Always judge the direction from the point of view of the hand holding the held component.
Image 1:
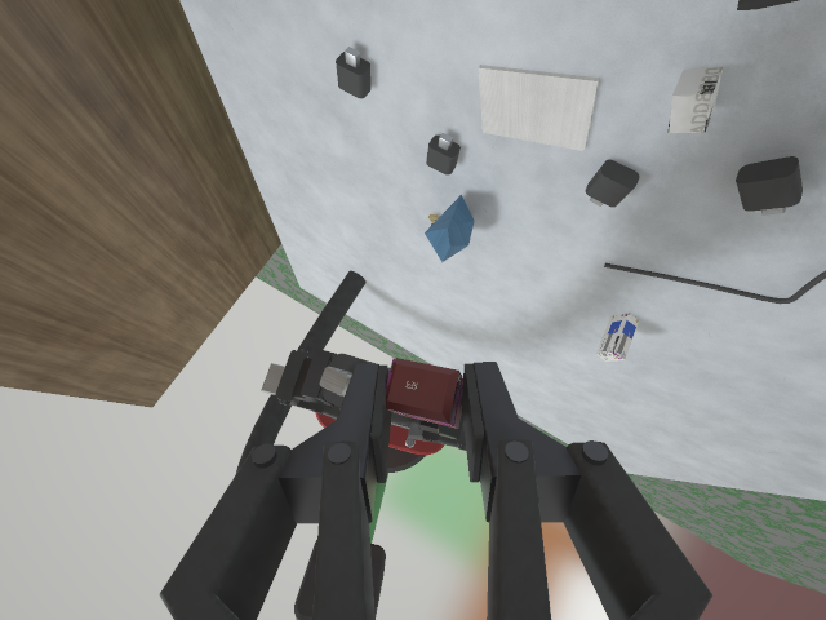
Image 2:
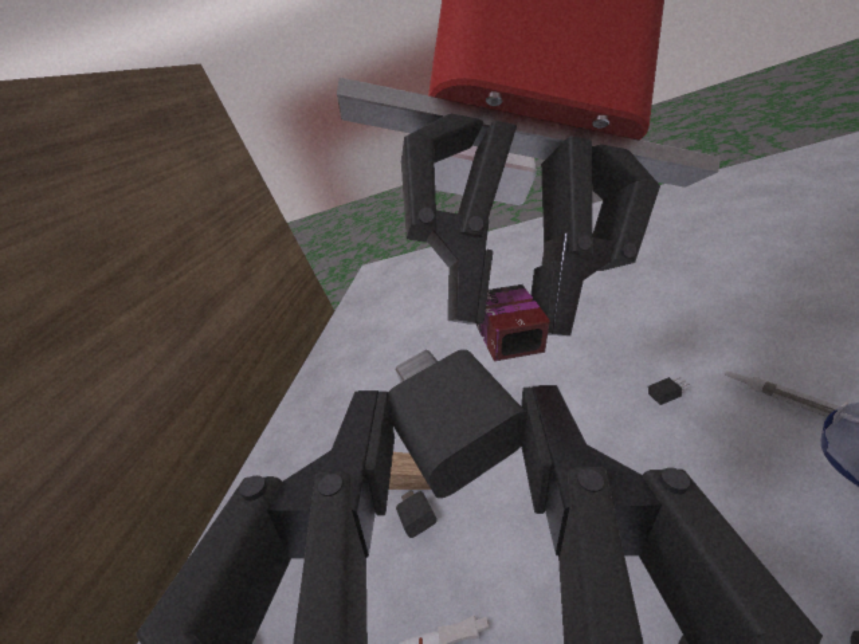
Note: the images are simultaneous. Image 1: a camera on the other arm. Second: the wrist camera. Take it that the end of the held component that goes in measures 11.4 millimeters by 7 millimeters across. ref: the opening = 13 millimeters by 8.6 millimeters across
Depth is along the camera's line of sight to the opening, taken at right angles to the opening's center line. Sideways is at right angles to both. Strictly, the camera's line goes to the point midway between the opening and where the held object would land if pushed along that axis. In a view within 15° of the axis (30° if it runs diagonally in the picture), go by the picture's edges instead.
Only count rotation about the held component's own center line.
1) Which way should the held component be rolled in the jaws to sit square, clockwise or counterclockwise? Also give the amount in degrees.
7 deg clockwise

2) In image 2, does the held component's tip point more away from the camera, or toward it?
away

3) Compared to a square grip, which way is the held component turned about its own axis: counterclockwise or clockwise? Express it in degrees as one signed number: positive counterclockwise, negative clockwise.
7

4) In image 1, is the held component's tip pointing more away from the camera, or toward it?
toward
